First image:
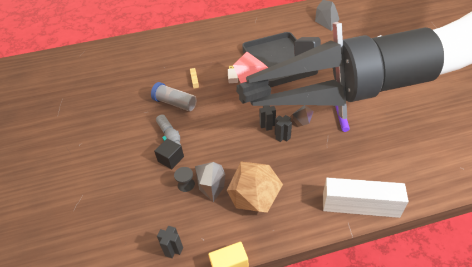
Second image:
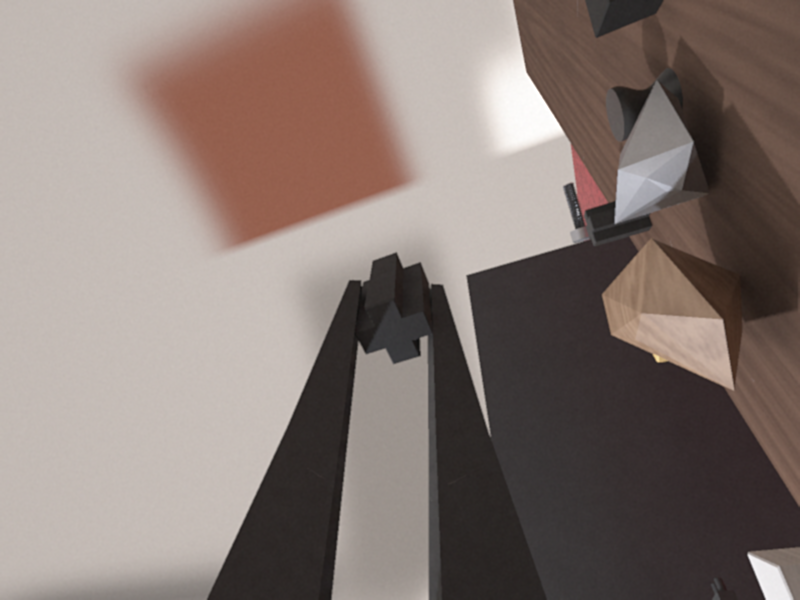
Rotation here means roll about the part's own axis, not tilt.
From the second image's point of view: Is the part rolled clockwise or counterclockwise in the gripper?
Counterclockwise

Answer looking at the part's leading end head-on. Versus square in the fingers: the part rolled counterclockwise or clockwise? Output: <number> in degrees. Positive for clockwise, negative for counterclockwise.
24

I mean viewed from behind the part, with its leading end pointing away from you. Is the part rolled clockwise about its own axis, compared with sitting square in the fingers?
No

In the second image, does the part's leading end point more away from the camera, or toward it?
Away

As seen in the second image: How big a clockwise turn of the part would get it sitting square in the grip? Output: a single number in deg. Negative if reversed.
24
